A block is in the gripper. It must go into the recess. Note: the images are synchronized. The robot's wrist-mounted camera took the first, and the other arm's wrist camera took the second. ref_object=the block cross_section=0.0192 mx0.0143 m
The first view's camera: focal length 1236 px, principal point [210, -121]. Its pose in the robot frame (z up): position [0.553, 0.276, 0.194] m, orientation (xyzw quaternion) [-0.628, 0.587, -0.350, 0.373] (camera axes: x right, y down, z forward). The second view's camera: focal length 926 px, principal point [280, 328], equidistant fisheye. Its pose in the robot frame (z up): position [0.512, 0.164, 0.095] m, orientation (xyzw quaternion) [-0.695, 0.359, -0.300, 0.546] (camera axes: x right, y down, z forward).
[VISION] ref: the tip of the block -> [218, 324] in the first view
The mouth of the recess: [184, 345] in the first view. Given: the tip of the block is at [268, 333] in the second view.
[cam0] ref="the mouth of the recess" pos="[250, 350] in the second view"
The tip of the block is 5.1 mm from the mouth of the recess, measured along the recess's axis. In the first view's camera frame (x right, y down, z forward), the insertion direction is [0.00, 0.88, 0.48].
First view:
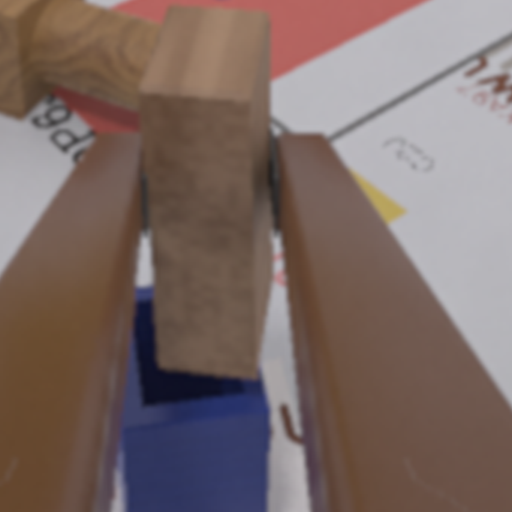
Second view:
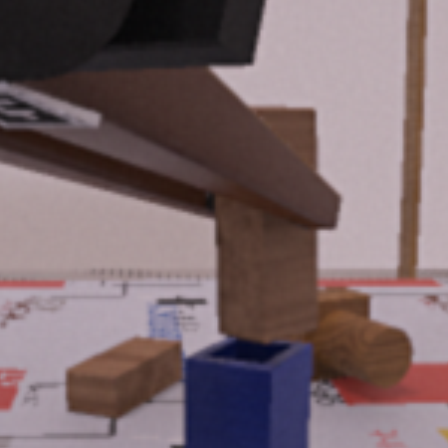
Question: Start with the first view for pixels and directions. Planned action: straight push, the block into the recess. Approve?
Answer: No. Tilt the block's upper end 2.1° to the right, pivoting on its lower end. Twist it 18.8° anticlockwise, as seen from its upper end. Shift the block 5.3 mm to the left and 0.5 mm further from the camera. Then guide it straight in.
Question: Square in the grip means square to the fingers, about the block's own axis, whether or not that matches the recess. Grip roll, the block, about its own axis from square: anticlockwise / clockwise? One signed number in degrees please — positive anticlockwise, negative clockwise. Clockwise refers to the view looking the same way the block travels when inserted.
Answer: -9.9
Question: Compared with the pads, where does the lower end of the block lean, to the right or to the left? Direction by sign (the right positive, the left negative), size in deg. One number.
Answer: 2.0
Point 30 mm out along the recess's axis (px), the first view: [182, 198]
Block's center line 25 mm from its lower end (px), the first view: [213, 201]
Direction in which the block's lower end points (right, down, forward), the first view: [0.03, 0.88, 0.48]
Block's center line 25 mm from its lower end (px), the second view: [267, 226]
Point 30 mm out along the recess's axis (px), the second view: [252, 225]
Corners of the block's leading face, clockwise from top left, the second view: [222, 335], [272, 323], [313, 330], [263, 343]
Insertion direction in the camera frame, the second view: [-0.02, 0.97, 0.22]
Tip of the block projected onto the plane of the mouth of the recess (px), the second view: [267, 354]
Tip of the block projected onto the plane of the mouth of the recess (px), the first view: [218, 348]
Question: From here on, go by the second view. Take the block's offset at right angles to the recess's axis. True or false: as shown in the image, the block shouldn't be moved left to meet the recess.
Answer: False
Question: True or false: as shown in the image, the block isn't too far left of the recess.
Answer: True
